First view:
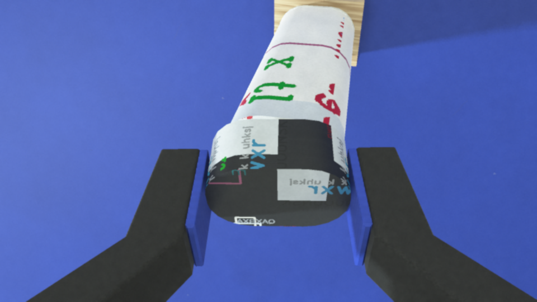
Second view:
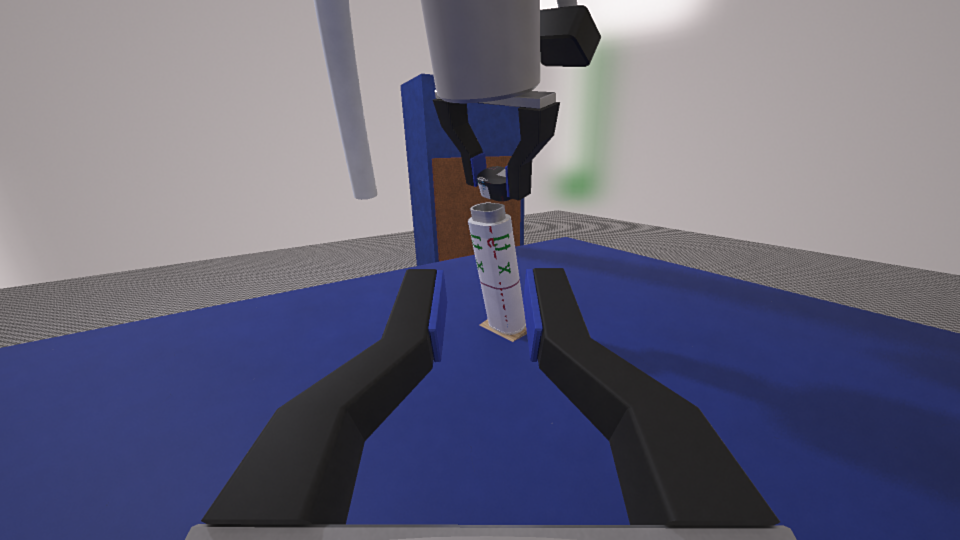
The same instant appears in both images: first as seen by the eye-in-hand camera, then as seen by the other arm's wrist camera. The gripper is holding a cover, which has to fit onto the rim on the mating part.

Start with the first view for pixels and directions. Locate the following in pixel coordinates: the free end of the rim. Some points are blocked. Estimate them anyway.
(276, 174)
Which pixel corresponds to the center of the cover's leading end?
(278, 150)
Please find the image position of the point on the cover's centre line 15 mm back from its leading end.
(277, 198)
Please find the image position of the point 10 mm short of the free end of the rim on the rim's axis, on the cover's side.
(269, 197)
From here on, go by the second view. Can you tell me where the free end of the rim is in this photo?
(487, 207)
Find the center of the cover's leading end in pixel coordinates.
(500, 192)
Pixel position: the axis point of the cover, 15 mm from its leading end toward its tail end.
(496, 175)
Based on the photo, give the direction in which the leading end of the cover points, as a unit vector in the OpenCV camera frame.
[0.23, 0.72, 0.66]
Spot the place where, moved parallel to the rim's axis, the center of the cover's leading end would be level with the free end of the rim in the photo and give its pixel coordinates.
(501, 201)
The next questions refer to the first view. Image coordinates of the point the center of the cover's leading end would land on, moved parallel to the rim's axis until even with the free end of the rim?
(283, 133)
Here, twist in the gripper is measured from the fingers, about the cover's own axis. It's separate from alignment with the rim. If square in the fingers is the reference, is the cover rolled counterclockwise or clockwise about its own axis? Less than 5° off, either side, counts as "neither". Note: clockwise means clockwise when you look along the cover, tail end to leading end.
neither
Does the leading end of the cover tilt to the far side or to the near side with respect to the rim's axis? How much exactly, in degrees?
near side, 11°
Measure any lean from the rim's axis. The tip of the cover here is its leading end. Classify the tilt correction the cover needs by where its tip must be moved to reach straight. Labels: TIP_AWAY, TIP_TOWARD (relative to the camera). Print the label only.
TIP_AWAY
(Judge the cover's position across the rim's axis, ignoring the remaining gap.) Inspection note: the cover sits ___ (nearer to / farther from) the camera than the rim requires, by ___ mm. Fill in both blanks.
Nearer to, 15 mm
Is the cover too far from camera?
No
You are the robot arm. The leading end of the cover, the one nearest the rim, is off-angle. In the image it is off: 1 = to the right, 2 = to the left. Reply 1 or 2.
2
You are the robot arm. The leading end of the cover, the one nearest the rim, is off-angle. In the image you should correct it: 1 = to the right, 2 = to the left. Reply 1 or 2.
1
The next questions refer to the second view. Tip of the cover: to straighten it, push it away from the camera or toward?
Toward
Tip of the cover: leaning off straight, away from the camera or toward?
Away
